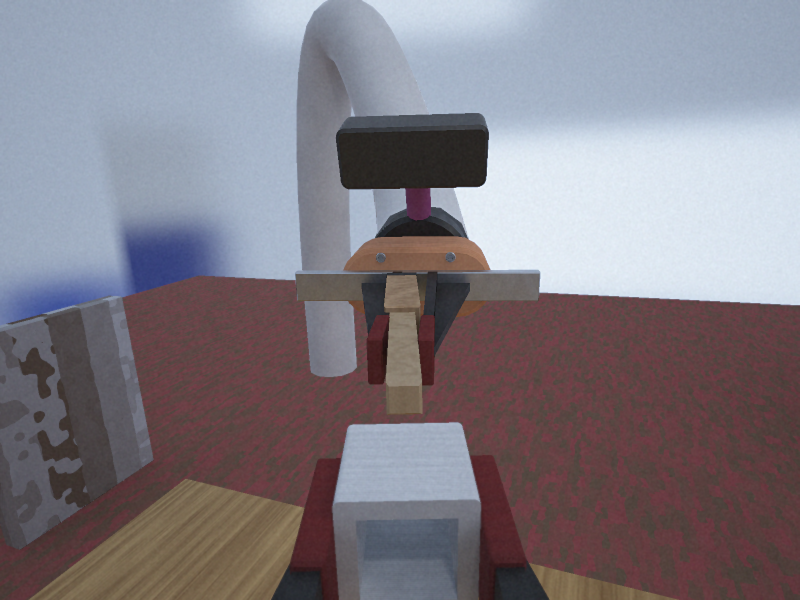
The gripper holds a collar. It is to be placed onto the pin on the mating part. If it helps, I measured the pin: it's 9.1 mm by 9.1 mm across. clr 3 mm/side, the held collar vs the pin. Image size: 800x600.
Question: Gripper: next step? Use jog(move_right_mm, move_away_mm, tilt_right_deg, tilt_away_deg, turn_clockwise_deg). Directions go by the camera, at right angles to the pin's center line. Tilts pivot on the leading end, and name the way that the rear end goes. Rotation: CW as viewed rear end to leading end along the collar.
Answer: jog(0.0, 0.0, 0, 0, 0)
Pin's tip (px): (404, 399)
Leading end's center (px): (405, 472)
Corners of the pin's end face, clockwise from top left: (388, 386), (419, 385), (419, 412), (389, 413)
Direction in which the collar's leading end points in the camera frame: [0.00, -0.28, 0.96]
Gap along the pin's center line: 0.0294 m
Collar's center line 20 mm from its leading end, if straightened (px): (407, 552)
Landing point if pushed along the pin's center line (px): (404, 399)
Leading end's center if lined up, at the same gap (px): (405, 472)
